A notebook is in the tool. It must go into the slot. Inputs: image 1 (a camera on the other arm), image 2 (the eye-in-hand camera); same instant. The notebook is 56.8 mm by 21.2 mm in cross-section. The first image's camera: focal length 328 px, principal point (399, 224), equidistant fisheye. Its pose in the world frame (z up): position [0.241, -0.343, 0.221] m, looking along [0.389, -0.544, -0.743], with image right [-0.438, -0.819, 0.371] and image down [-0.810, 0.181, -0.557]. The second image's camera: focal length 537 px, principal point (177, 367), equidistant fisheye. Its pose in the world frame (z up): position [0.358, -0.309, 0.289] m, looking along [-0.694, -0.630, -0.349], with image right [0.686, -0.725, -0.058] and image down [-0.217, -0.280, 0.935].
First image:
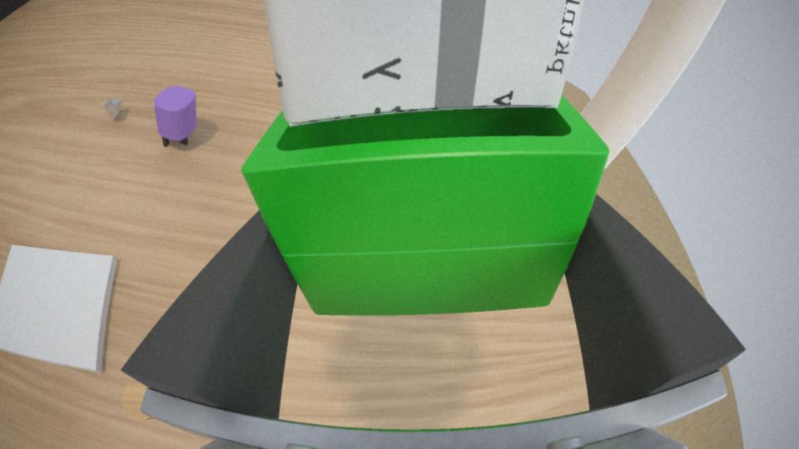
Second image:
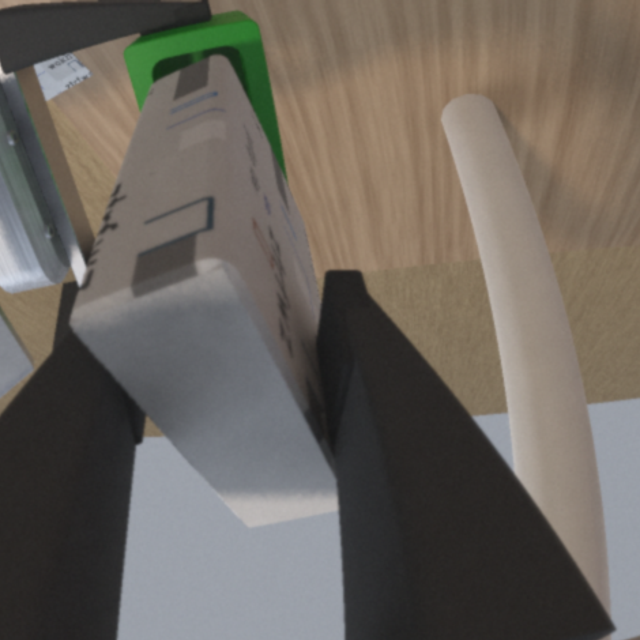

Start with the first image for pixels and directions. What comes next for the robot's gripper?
Swing the notebook's back end 6° left and 3° away from the camera, pivoting on its leading end. Twist it 13° clockwise, as seen from its back end. Move the notebook 4 mm toward the camera. Then guide it straight in.
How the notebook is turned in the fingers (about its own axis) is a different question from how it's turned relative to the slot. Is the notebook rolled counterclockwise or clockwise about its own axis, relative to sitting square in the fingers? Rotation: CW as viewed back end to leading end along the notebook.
counterclockwise
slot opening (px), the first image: (422, 111)
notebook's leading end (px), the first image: (423, 89)
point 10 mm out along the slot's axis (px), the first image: (419, 66)
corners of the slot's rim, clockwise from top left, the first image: (302, 104), (539, 90), (578, 136), (270, 153)
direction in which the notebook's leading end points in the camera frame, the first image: [-0.01, 0.68, 0.73]
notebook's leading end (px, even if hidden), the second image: (233, 159)
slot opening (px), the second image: (218, 156)
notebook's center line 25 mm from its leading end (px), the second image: (235, 206)
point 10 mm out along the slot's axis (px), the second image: (219, 169)
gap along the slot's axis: 3 mm
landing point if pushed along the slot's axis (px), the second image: (232, 155)
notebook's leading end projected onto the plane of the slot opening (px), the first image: (424, 104)
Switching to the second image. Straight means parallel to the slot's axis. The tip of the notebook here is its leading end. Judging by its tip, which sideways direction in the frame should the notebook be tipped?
Left
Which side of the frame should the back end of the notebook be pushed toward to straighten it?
Right
